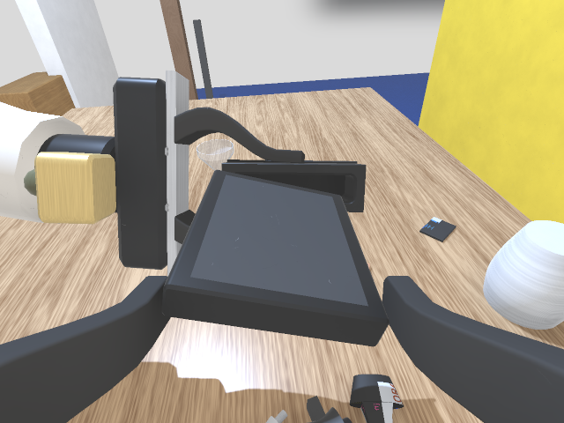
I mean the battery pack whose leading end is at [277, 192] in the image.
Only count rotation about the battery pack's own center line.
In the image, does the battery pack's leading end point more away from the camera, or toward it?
away

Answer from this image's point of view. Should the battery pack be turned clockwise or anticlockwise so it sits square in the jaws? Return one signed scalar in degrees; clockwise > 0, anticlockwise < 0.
-13.4
